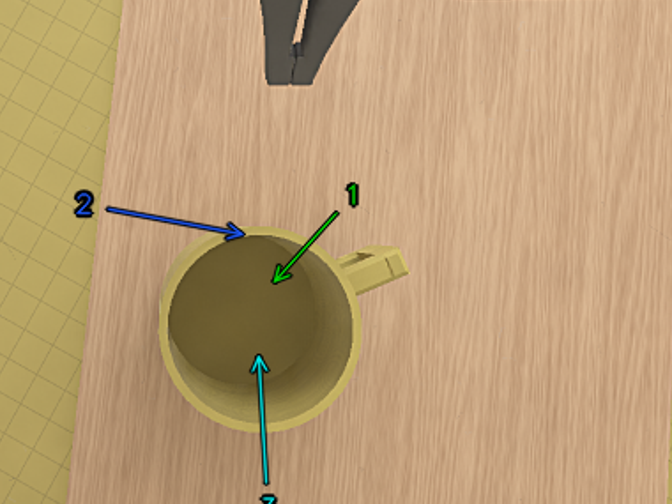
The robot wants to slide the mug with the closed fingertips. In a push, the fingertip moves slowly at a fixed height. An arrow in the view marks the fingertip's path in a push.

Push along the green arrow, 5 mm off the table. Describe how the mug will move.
It slides along with almost no turn.
